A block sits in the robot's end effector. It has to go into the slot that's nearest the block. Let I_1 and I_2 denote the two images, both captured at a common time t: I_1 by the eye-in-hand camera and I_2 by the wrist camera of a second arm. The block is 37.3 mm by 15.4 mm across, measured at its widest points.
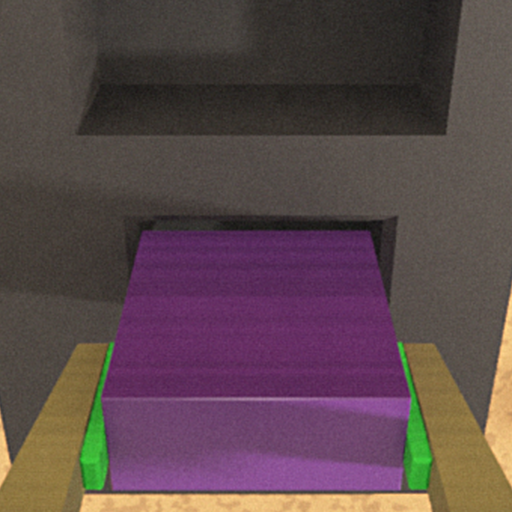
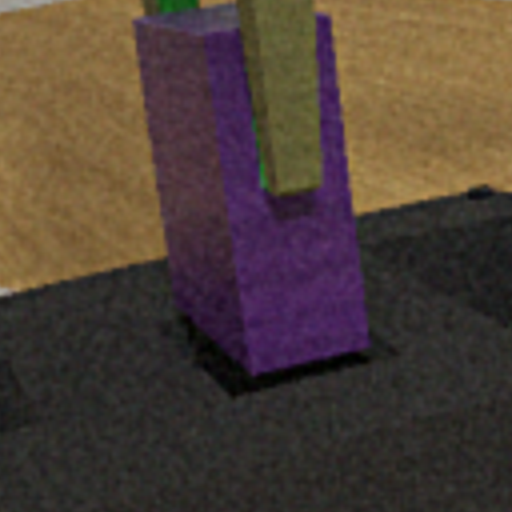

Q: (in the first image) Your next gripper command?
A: It's lined up and straight, so guide it straight in.
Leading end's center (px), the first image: (256, 270)
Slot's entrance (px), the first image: (260, 274)
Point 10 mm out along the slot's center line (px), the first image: (261, 308)
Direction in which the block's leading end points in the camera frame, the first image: [0.00, -0.48, 0.88]
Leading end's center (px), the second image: (265, 324)
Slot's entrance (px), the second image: (259, 329)
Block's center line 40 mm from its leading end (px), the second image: (224, 26)
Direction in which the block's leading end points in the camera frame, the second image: [0.09, 0.92, 0.39]
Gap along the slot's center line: 0 mm
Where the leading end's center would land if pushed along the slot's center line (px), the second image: (265, 326)
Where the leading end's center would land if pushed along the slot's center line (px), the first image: (255, 269)
